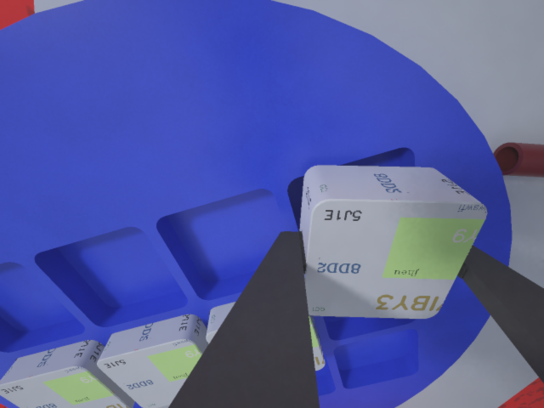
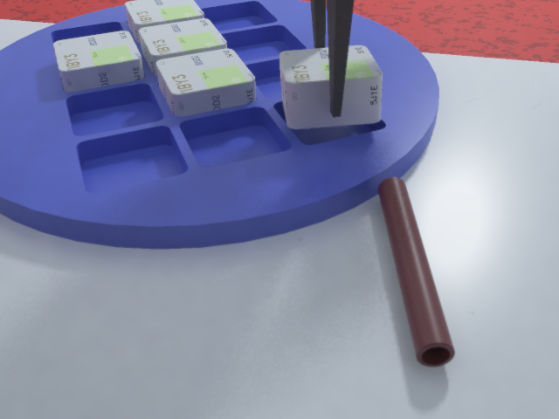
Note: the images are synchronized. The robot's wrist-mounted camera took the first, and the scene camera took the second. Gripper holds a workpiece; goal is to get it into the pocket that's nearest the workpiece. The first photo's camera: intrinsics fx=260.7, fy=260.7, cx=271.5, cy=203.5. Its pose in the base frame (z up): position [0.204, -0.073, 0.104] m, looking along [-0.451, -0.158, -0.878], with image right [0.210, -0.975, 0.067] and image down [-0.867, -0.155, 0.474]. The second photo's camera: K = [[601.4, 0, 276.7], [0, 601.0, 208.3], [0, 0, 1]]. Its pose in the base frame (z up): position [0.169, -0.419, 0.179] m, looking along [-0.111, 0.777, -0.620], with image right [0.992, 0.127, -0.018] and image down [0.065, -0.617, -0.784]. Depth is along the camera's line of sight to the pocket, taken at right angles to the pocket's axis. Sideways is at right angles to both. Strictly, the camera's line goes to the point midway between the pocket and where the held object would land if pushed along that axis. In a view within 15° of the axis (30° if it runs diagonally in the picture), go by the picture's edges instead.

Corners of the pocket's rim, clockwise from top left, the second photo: (270, 103), (348, 87), (390, 127), (304, 146)
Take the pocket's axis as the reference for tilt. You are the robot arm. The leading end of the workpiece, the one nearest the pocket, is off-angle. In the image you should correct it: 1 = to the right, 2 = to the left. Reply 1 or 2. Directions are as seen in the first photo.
2
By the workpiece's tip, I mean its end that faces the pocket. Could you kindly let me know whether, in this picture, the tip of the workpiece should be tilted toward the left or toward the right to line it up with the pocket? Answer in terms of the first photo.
The tip should be tilted toward the left.
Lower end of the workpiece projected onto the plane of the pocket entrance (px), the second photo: (328, 115)
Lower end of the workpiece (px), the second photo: (328, 107)
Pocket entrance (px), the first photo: (356, 216)
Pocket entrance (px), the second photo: (328, 115)
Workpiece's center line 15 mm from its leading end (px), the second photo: (328, 81)
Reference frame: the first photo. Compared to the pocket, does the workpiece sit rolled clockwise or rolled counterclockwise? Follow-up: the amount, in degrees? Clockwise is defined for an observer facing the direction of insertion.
17 degrees clockwise
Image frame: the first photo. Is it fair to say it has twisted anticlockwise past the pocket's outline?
No
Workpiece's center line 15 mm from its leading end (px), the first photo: (372, 247)
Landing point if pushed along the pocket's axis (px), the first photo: (356, 216)
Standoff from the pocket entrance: 4.8 mm
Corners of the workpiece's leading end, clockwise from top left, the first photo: (304, 164), (443, 167), (406, 269), (296, 266)
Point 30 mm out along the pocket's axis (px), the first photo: (389, 266)
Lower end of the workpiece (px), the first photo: (361, 222)
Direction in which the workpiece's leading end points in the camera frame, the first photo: [0.02, -0.50, 0.87]
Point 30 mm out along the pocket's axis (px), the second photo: (330, 64)
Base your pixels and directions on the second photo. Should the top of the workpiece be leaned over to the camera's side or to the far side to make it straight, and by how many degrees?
To the camera's side, 5 degrees.
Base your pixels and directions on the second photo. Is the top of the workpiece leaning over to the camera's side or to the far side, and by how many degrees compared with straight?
To the far side, 5 degrees.
